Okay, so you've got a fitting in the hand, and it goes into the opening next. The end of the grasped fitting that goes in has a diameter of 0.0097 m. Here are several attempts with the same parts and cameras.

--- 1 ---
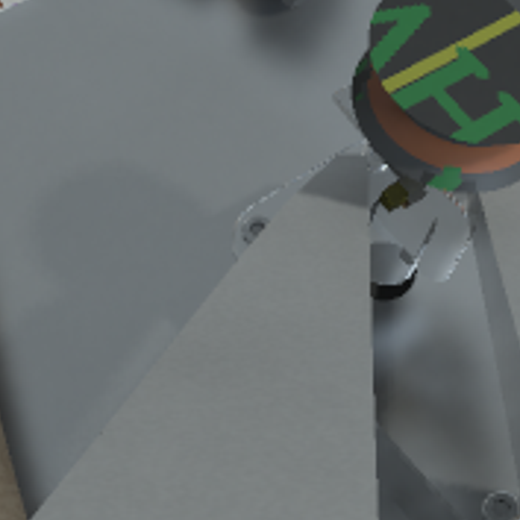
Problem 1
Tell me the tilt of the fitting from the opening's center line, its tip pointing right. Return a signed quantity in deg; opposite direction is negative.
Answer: -10.3

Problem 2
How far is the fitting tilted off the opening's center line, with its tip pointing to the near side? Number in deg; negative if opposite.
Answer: 1.8

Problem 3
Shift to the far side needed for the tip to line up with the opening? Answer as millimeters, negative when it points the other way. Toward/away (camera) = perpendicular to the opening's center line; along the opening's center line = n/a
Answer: 2
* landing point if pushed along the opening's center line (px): [383, 283]

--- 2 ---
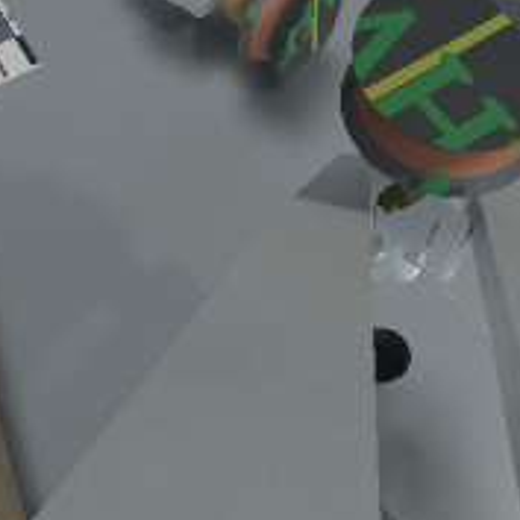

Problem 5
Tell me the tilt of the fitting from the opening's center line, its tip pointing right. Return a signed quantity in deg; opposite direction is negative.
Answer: -5.3

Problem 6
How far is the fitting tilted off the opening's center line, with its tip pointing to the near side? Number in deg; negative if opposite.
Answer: 0.8

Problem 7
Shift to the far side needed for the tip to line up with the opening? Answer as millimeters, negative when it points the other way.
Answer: -5
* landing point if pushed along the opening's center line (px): [381, 329]

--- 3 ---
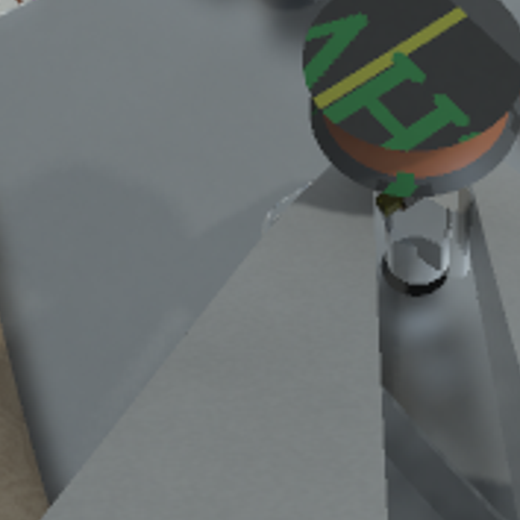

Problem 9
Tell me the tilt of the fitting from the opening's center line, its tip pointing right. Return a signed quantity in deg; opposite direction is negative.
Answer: 2.8

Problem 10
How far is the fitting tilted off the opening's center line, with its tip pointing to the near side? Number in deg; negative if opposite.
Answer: -0.4

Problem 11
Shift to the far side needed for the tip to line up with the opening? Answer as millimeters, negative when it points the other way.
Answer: 1
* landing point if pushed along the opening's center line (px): [416, 274]

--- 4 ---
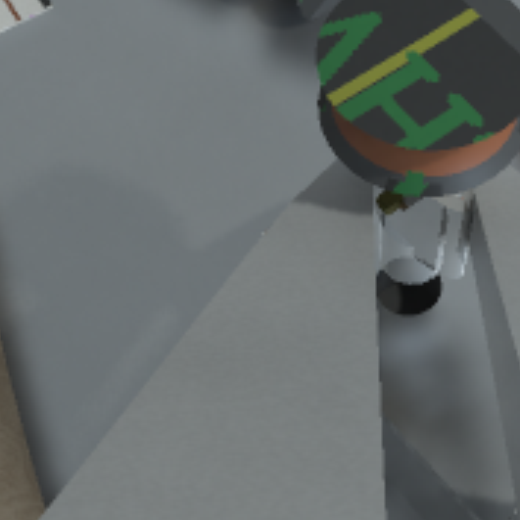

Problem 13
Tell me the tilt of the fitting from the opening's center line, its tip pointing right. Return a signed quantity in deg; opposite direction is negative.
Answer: 0.0

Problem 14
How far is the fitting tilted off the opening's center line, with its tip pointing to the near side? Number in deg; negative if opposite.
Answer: 0.0

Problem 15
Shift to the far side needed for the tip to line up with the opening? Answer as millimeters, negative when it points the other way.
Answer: 0
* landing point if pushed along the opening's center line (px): [408, 286]

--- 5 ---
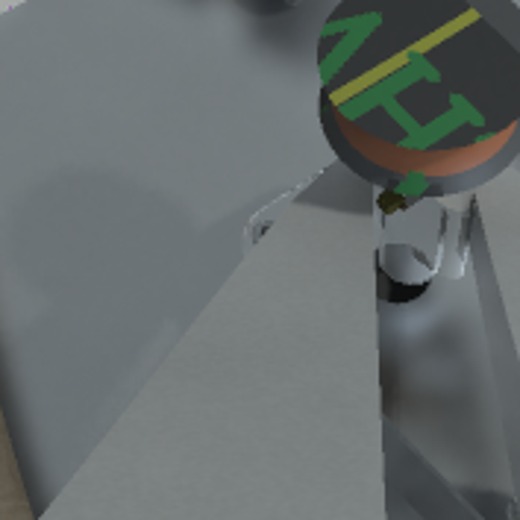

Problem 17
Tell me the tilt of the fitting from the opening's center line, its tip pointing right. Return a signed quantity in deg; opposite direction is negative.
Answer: -0.3

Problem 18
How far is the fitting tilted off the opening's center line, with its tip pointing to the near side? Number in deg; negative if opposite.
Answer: 0.0

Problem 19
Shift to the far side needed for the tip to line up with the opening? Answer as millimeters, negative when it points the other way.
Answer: 0
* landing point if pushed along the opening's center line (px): [408, 272]

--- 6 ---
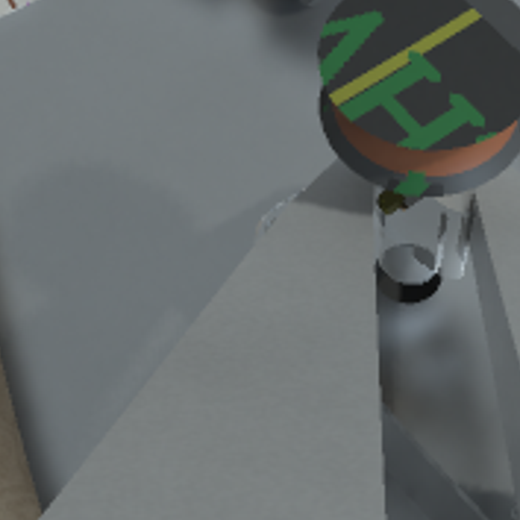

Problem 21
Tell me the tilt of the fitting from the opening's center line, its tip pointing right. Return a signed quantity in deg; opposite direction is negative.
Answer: -0.4

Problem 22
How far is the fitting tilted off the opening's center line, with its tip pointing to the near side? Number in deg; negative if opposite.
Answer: 0.0

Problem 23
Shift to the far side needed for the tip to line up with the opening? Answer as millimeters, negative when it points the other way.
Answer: 0
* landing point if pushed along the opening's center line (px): [408, 274]

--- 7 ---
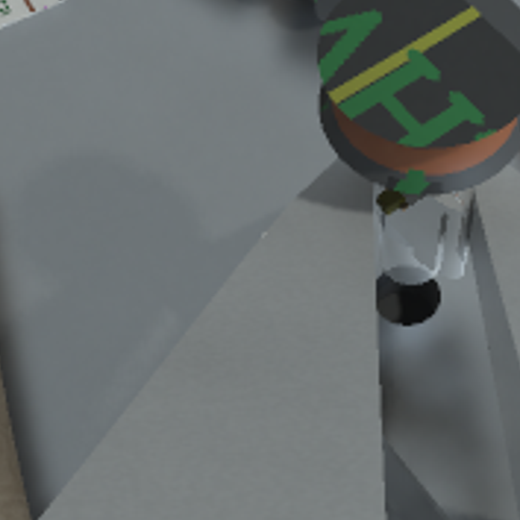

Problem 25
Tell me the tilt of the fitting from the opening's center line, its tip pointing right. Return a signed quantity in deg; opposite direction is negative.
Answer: -0.2

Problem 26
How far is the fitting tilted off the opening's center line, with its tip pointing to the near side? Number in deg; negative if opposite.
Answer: 0.0

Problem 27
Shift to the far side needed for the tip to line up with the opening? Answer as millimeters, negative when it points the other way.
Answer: -3
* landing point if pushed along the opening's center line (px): [408, 279]

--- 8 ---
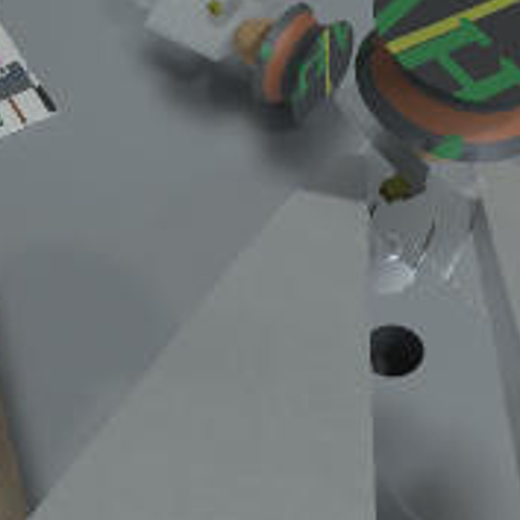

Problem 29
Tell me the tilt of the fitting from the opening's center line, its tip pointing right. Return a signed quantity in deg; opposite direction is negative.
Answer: -11.2

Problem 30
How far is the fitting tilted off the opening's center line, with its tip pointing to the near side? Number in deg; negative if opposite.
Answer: 0.3

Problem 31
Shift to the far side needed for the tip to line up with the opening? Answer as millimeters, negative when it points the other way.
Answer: 2
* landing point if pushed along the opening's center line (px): [379, 358]
